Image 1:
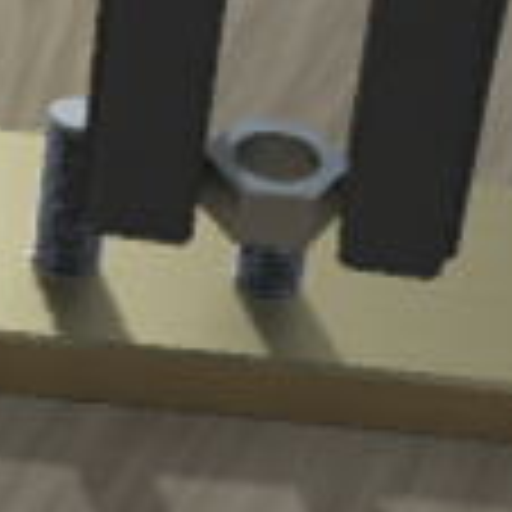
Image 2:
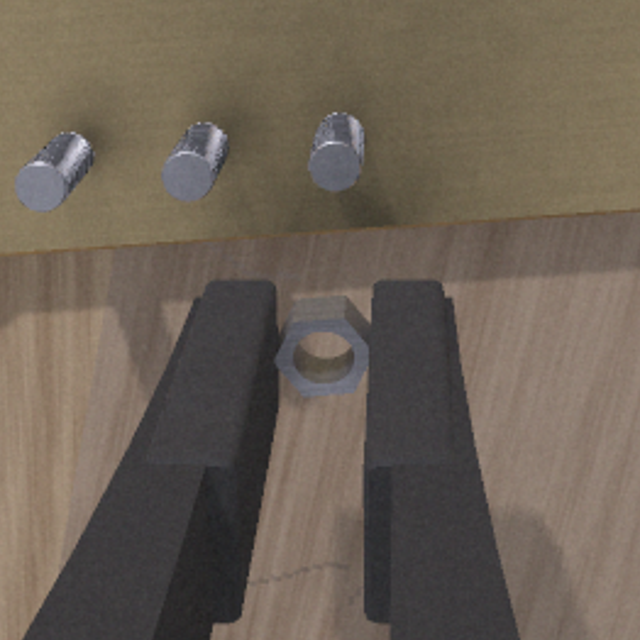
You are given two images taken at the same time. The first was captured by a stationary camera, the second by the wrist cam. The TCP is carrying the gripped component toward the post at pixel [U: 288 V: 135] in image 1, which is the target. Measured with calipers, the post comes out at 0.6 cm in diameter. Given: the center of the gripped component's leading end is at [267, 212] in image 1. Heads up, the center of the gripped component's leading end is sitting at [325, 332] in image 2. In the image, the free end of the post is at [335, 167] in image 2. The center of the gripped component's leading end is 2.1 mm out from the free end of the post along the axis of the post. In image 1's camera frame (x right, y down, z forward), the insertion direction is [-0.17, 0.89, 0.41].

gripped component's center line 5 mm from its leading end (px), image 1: [276, 157]
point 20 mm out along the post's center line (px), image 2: [324, 224]
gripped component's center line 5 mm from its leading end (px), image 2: [323, 357]
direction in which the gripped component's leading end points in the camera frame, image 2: [-0.01, -0.39, 0.92]
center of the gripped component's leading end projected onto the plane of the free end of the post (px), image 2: [326, 325]
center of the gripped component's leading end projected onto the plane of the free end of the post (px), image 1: [264, 236]

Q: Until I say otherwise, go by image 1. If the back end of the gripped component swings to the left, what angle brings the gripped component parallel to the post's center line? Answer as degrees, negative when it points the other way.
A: +1

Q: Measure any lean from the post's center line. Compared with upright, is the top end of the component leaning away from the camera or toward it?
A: toward

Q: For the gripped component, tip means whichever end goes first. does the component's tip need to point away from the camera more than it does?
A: no

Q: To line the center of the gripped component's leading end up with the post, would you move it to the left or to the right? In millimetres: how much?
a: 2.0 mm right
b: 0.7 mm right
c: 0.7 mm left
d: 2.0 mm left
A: b

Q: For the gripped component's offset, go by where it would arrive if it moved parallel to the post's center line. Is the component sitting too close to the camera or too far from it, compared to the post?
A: Too close
